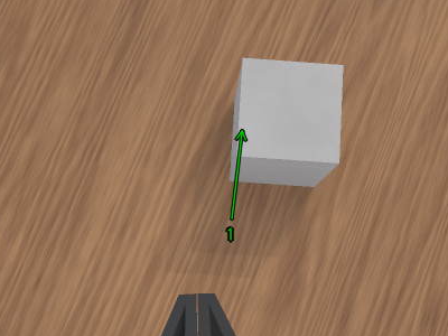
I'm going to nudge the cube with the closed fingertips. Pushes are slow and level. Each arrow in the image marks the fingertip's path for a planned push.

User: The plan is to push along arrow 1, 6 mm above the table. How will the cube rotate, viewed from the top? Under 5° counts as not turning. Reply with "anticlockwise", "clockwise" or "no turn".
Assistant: clockwise
